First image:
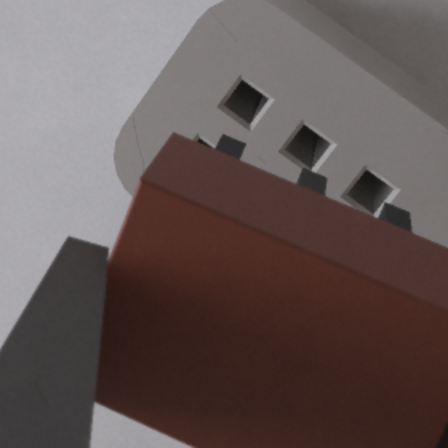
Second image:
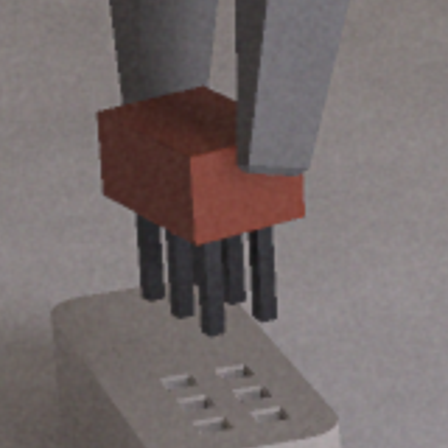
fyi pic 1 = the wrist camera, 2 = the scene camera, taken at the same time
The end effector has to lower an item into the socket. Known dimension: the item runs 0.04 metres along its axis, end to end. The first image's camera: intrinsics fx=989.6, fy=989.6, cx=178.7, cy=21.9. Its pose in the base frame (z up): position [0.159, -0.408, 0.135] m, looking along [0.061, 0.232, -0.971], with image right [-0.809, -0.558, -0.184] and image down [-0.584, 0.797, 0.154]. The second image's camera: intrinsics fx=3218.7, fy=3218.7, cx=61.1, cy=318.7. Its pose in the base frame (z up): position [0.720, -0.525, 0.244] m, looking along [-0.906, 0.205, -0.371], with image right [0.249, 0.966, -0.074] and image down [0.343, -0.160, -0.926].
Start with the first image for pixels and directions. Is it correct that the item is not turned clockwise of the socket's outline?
Yes

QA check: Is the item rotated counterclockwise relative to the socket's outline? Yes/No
Yes

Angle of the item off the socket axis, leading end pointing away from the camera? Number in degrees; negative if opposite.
0

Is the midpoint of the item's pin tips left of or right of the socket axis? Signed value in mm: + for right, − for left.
2.8

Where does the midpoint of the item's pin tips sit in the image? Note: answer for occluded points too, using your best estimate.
(294, 221)

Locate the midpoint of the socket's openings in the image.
(285, 177)

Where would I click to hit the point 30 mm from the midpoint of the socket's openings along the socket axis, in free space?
(266, 247)

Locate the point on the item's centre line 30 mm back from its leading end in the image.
(274, 316)

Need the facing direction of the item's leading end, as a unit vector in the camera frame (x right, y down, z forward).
[0.18, -0.15, 0.97]

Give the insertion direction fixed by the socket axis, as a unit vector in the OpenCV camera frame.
[0.18, -0.15, 0.97]

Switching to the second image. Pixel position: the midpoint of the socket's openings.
(224, 398)

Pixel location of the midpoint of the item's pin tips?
(208, 307)

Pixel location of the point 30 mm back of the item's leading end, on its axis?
(199, 167)

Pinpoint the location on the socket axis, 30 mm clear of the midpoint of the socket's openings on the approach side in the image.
(215, 260)

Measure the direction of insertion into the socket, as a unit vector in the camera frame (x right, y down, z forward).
[0.07, 0.93, 0.37]

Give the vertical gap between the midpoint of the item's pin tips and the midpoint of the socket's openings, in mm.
19.2 mm

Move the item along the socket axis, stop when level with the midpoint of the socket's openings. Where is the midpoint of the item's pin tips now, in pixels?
(214, 395)

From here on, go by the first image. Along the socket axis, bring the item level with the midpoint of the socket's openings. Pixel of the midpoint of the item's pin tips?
(302, 179)
